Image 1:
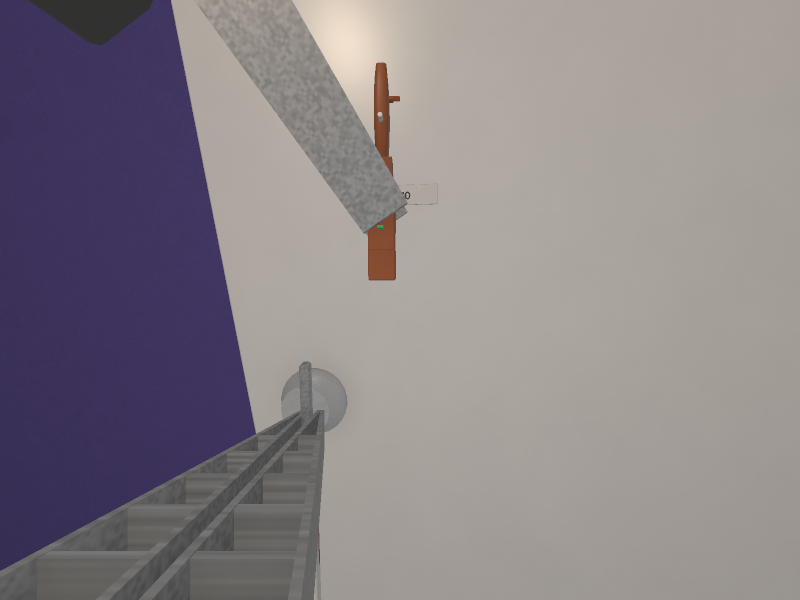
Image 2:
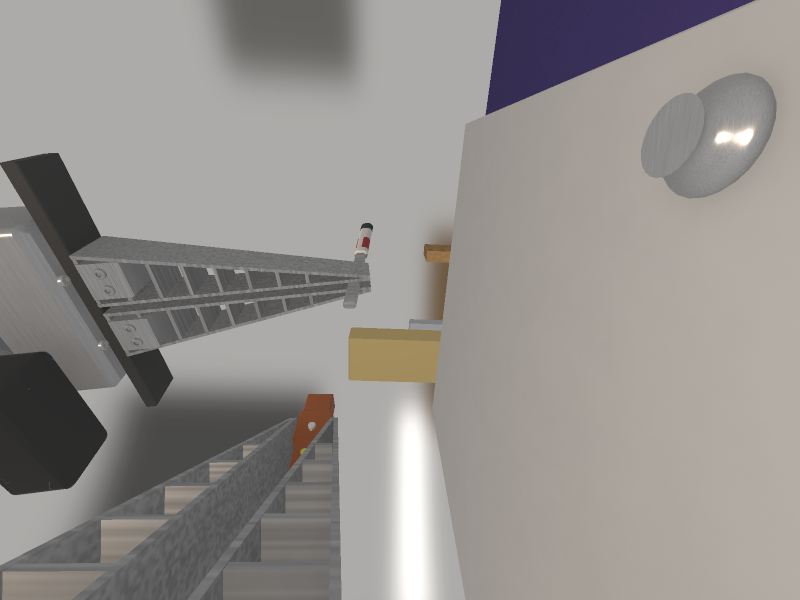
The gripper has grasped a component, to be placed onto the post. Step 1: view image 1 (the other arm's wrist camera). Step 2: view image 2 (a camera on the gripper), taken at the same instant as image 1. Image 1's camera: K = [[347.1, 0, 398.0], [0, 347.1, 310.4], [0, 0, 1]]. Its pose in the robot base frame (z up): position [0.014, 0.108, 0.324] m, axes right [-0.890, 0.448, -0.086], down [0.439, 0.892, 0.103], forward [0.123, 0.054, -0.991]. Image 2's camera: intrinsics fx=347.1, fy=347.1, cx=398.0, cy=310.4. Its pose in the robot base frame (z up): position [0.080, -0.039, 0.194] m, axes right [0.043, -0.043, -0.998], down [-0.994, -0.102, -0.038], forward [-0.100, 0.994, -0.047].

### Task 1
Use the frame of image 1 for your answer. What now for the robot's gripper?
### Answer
Shift the component 2.56 cm left and 1.54 cm to the far side. Then push it straight on.
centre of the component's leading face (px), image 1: (382, 279)
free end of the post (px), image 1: (305, 362)
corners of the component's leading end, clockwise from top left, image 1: (368, 280), (371, 279), (396, 279), (395, 280)
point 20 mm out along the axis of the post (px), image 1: (303, 306)
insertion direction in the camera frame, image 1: [0.00, 0.99, 0.12]
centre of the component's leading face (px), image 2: (321, 400)
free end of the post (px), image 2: (349, 305)
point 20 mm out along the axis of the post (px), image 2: (343, 332)
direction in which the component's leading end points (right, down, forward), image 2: [0.00, -0.54, 0.84]
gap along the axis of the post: 2.93 cm
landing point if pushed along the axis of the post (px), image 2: (332, 354)
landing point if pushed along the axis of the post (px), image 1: (383, 372)
